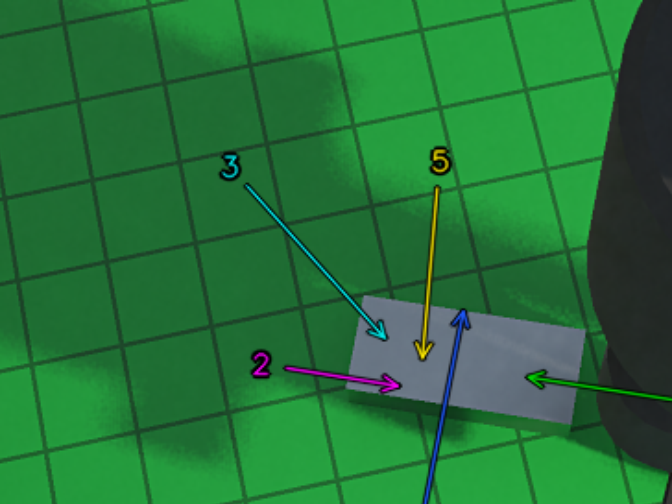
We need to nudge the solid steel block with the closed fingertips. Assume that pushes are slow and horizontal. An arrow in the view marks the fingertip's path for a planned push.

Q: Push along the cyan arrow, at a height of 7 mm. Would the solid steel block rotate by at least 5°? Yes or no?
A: Yes
